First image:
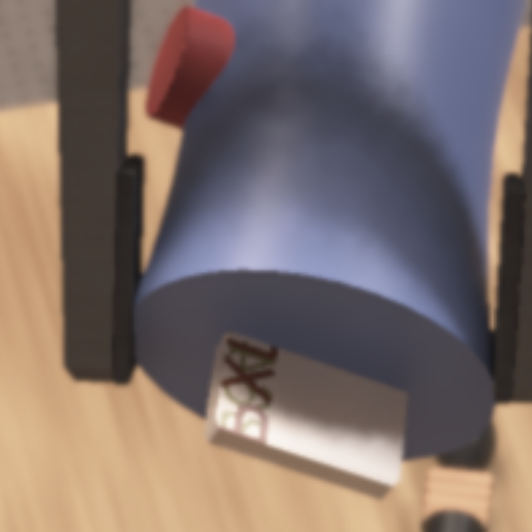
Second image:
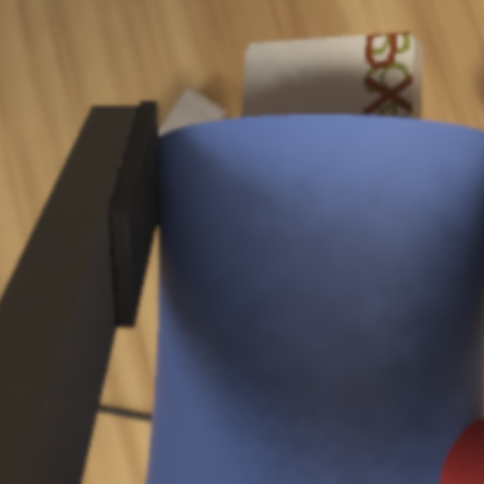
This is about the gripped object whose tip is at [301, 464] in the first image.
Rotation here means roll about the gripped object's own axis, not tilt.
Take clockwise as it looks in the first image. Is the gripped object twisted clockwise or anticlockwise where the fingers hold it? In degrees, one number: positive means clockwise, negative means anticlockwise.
22.7
